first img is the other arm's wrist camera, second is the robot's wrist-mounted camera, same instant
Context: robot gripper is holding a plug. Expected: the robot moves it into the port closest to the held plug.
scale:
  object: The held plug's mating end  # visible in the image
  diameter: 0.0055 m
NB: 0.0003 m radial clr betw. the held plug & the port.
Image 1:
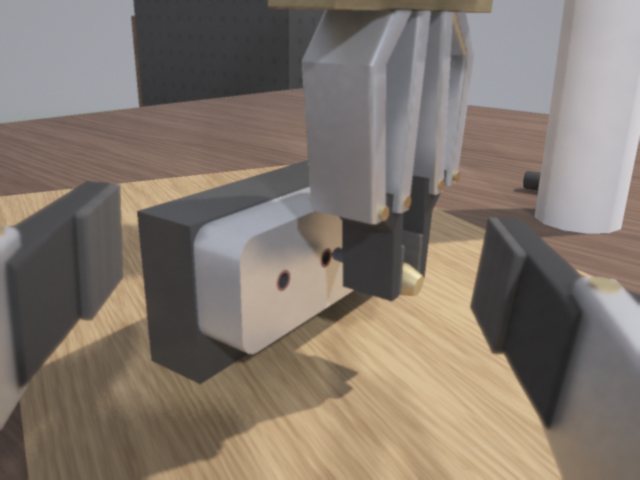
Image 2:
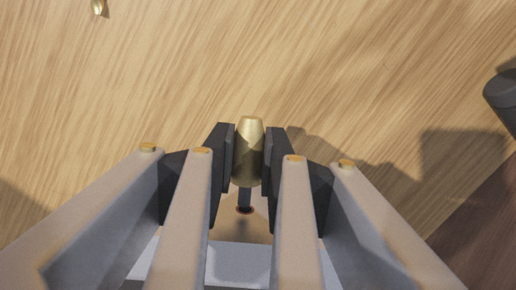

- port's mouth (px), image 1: (326, 257)
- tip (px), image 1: (334, 252)
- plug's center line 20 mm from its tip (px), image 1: (377, 269)
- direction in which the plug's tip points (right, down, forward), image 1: [-0.81, -0.32, 0.49]
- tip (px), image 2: (243, 205)
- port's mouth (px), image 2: (245, 209)
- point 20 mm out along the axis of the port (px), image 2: (248, 168)
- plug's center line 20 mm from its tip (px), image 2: (247, 161)
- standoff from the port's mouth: 4 mm
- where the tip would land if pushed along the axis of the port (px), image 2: (243, 212)
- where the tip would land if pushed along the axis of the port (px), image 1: (327, 250)
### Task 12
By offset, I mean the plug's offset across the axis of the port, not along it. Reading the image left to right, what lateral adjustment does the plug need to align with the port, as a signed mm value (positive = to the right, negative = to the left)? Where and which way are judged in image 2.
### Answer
+1 mm
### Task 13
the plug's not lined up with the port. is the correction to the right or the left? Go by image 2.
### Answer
to the right
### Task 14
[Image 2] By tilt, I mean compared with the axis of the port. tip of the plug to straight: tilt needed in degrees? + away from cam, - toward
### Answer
+6°
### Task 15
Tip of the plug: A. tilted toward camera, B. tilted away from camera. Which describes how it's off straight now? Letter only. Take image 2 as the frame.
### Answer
A
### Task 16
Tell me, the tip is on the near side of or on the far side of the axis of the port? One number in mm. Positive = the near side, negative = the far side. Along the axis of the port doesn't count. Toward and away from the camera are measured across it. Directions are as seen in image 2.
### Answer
3
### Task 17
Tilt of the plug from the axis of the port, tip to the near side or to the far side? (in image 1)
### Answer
near side
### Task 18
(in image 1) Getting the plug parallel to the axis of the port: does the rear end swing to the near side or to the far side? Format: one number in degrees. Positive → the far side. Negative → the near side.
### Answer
-3
